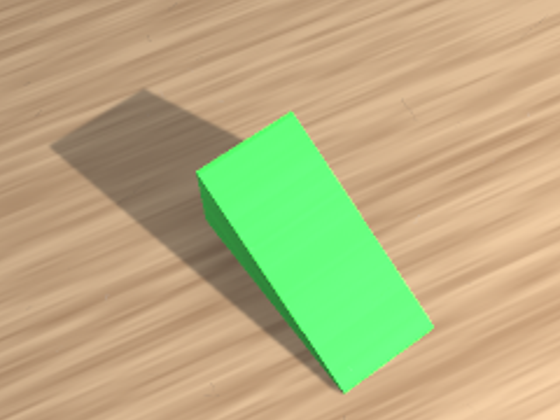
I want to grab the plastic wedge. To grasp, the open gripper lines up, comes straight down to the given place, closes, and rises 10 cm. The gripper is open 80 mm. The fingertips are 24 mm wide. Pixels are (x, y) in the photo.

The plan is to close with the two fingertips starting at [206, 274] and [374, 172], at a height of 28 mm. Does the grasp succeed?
Yes.
